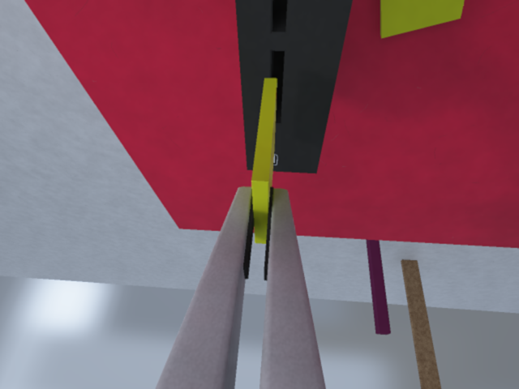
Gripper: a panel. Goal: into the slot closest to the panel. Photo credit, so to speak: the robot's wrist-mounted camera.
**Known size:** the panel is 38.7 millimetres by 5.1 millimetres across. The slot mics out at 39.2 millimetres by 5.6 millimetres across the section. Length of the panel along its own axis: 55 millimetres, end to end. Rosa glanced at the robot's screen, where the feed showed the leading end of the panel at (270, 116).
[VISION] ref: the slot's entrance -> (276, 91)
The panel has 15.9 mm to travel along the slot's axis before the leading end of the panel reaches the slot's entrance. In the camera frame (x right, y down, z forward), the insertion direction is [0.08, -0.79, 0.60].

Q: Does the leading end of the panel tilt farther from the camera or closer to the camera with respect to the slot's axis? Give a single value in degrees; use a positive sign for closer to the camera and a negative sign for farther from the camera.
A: 0
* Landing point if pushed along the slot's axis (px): (272, 96)
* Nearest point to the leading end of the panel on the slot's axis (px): (275, 112)
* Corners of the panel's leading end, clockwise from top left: (264, 77), (277, 78), (274, 147), (264, 147)
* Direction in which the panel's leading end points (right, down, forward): [0.08, -0.79, 0.60]
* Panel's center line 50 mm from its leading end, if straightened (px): (261, 205)
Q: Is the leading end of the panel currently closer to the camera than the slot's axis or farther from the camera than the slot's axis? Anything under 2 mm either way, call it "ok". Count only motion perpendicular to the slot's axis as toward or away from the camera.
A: Farther
